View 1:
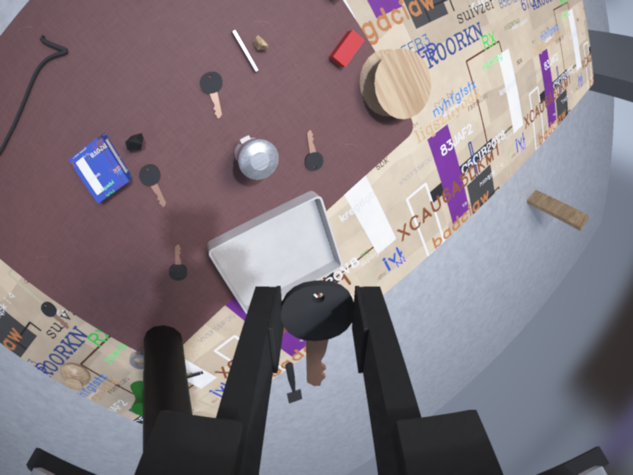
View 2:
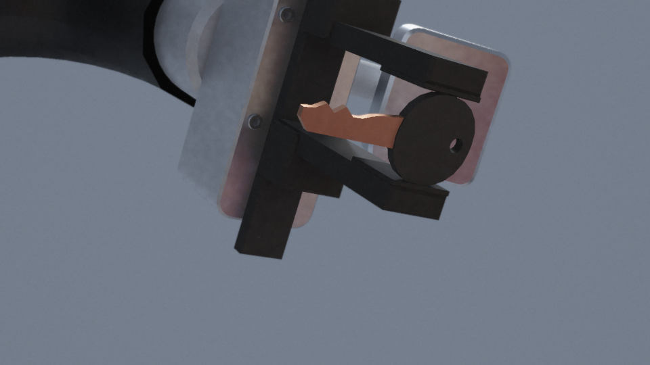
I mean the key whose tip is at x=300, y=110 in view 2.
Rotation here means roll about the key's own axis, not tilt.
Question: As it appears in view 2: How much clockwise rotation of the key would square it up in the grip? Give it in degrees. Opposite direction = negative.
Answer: -5

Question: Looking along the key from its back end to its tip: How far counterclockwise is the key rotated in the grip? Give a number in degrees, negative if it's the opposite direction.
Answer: 5

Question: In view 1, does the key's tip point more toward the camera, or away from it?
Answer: away

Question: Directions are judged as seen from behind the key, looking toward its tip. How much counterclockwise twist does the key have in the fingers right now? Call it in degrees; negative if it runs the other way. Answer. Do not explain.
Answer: 5
